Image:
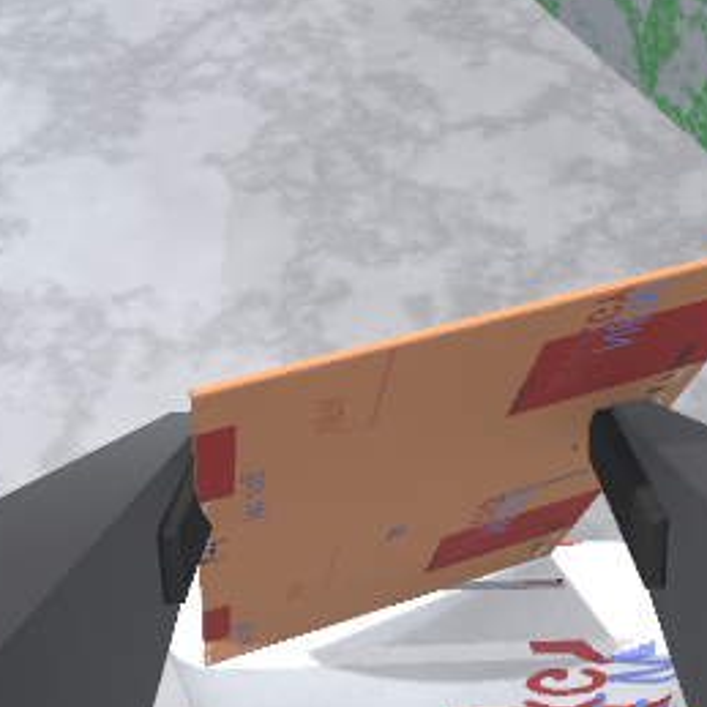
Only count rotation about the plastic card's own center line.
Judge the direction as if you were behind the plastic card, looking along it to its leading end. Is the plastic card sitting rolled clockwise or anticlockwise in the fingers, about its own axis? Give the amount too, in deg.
Anticlockwise, 19°
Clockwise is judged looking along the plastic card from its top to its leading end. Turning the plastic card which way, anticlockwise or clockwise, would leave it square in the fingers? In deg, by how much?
Clockwise, 19°
